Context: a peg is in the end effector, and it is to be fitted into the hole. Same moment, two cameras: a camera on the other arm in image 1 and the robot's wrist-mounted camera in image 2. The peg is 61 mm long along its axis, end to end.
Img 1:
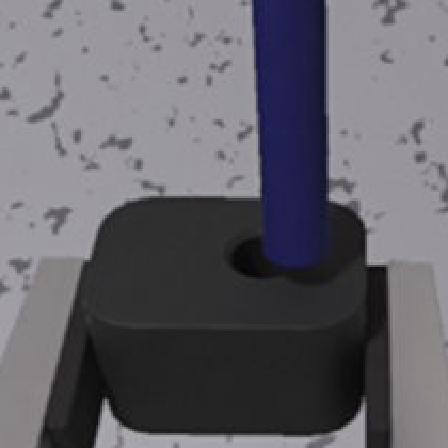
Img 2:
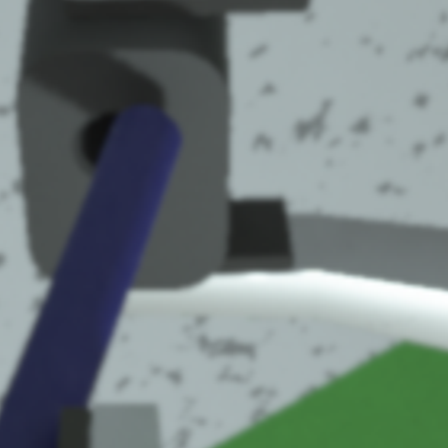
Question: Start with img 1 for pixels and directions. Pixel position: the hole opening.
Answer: (264, 252)
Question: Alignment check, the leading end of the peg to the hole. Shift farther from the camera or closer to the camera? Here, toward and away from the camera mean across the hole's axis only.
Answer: farther
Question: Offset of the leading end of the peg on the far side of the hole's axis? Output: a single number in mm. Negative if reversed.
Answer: -4
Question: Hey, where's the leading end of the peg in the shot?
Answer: (296, 249)
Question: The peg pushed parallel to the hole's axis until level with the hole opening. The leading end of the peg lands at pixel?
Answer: (297, 273)
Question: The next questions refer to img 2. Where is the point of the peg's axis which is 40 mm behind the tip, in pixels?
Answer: (38, 423)
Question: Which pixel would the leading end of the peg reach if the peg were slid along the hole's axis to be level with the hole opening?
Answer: (148, 116)
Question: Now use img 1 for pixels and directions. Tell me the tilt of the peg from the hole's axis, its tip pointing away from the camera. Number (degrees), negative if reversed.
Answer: -12.0
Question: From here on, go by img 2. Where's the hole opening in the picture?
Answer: (115, 148)
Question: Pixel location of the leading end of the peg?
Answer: (147, 136)
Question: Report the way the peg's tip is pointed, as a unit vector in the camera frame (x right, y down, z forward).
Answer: [0.21, -0.73, 0.65]
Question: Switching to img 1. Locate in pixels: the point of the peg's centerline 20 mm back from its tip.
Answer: (290, 58)
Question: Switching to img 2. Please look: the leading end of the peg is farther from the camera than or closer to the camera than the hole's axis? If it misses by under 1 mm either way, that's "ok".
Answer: closer
